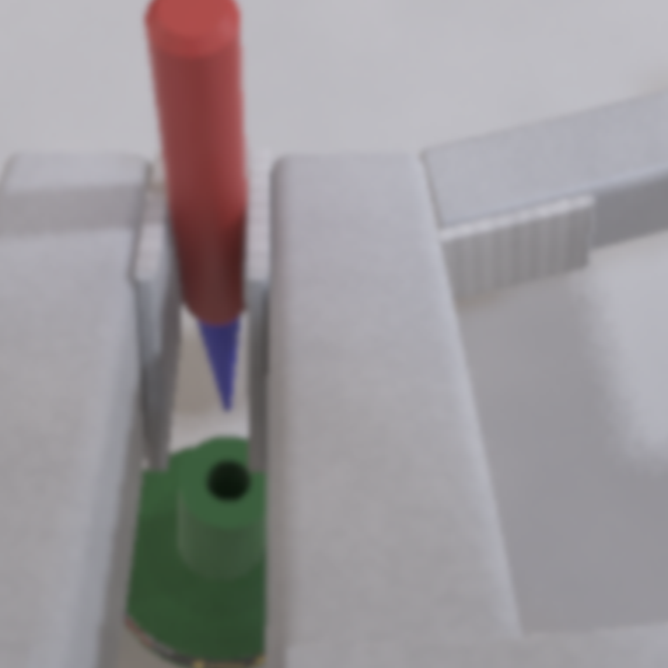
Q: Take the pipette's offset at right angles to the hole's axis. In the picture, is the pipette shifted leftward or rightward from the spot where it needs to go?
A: It's shifted leftward.

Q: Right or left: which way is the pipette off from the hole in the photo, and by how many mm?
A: Left, 1.0 mm

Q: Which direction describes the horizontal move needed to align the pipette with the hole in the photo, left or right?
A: Right

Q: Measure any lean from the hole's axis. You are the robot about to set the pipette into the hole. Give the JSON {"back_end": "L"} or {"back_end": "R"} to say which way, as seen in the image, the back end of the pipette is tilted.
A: {"back_end": "L"}

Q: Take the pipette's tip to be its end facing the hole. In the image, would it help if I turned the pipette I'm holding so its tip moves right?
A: No

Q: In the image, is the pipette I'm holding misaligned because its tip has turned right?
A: Yes

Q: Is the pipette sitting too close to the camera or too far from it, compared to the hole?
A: Too far

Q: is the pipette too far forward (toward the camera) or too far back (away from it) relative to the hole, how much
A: too far back, 4.8 mm

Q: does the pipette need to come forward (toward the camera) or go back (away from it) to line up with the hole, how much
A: forward, 4.8 mm
